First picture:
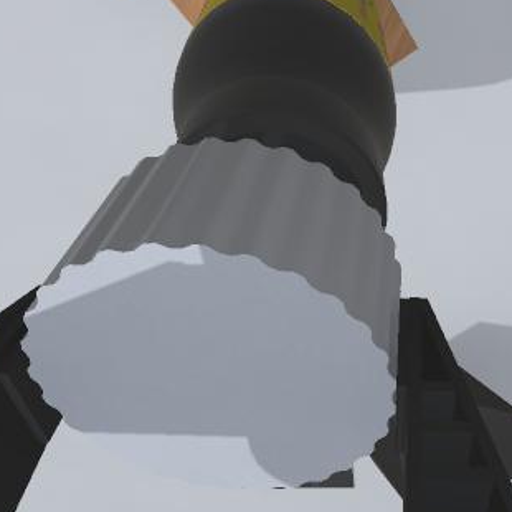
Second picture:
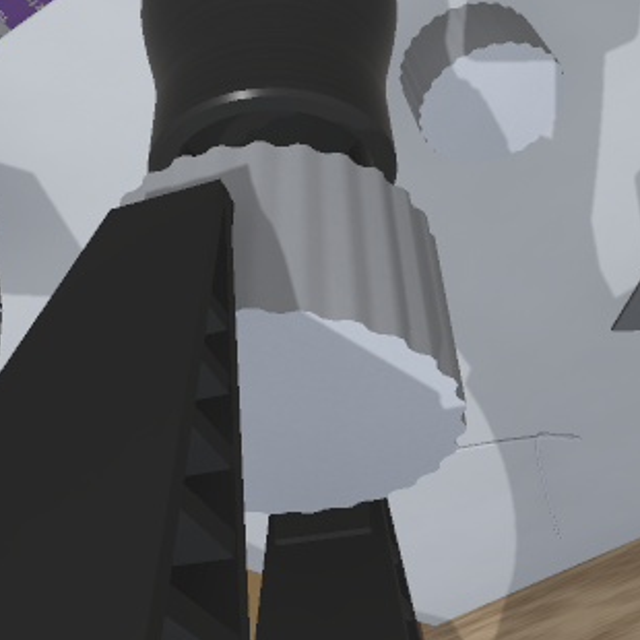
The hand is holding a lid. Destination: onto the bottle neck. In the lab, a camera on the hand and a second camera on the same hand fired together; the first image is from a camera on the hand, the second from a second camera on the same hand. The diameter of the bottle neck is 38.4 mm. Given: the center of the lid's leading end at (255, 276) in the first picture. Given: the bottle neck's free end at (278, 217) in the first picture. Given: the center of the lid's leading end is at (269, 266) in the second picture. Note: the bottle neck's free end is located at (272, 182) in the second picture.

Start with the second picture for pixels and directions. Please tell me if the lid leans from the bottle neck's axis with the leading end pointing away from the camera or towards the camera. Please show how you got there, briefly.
Leading end at (269, 266)
20 mm back along its center line: (264, 400)
If it were straight, that would be at (271, 409)
The difference has a component of 7.8 px towards the camera
At about 3.57 px/mm, that's 7.8 / 3.57 = 2.2 mm
Its rear end leans asin(2.2 / 20) = 6° that way, so its leading end points away from the camera
Final answer: Away
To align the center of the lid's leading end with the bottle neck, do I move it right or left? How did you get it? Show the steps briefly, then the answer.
Leading end at (269, 266), bottle neck at (272, 182)
Gap along the axis ≈ 16.7 mm
Pushed straight on, it lands at (267, 172)
Its miss has a component of 4.6 px left
Scale that way ≈ 6.55 px/mm
Offset = 4.6 / 6.55 = 0.7 mm
Final answer: Right
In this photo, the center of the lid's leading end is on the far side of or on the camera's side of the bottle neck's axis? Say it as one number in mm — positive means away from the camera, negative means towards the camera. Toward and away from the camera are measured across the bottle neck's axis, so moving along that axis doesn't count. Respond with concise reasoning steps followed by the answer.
The second picture: leading end at (269, 266), bottle neck at (272, 182)
The first picture: leading end at (255, 276), bottle neck at (278, 217)
Let g be the gap along the axis, d the offset away from the second picture's camera, and s the offset to the right in the second picture
s ≈ -0.7 mm
In the second picture it looks 11.4 mm out along the axis: 0.77 g + 0.64 d = 11.4
In the first picture it looks -2.5 mm across the axis (right is positive): 0.99 d + 0.17 s = -2.5
Solving: g = 16.8 mm, d = -2.4 mm
Final answer: -2.4
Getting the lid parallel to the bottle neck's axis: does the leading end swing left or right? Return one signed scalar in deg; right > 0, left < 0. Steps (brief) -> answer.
Leading end at (269, 266)
20 mm back along its center line: (264, 400)
If it were straight, that would be at (271, 409)
The difference has a component of 6.2 px left
At about 8.54 px/mm, that's 6.2 / 8.54 = 0.7 mm
Its rear end leans asin(0.7 / 20) = 2° that way, so its leading end points right
Final answer: -2
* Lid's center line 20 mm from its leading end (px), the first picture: (224, 371)
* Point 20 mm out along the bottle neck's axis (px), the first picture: (270, 290)
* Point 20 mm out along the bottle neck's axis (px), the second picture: (274, 296)
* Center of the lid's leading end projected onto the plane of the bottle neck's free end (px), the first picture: (263, 216)
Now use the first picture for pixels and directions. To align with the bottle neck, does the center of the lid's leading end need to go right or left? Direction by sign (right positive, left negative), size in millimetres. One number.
+2.5
